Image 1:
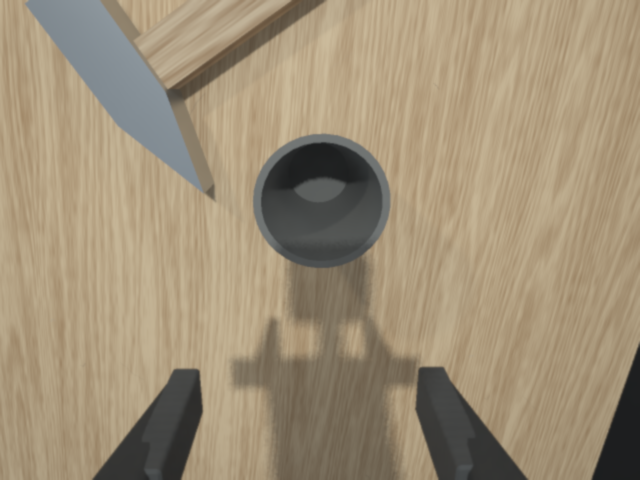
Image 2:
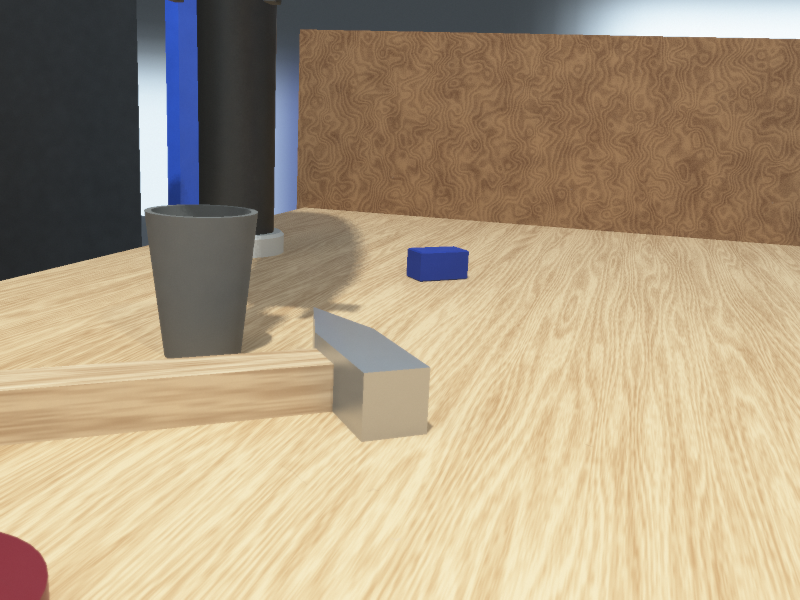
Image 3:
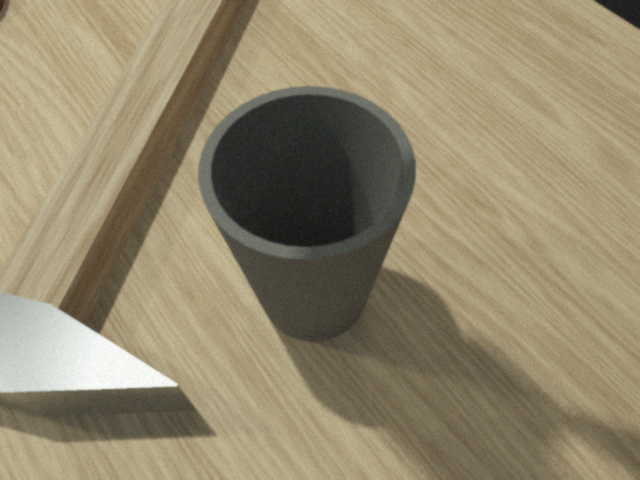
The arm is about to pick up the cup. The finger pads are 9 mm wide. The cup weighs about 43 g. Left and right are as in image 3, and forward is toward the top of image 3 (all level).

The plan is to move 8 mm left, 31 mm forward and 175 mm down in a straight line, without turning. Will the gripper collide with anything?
Yes.
